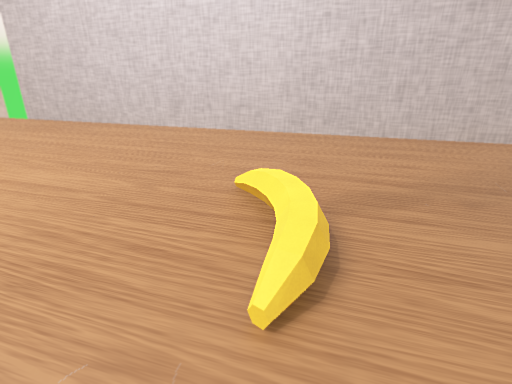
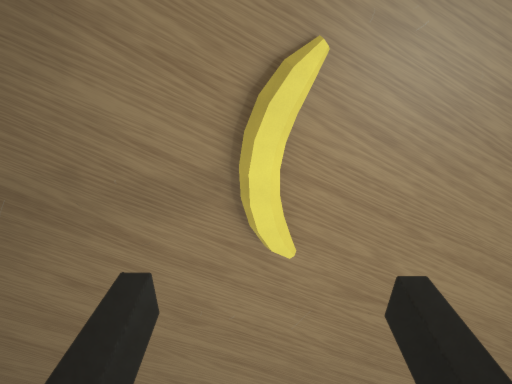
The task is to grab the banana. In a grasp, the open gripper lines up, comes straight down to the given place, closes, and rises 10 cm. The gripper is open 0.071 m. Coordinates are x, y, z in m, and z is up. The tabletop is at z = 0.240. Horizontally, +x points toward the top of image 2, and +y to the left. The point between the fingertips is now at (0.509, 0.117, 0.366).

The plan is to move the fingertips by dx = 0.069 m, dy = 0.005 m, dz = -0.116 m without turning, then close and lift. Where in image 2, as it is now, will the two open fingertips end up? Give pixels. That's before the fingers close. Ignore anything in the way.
(193, 40) and (322, 41)

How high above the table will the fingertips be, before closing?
0.010 m

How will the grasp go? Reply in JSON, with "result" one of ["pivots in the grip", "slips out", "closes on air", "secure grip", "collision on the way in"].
{"result": "collision on the way in"}

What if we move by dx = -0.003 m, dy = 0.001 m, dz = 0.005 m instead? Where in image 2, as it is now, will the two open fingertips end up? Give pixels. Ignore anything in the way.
(149, 313) and (390, 317)
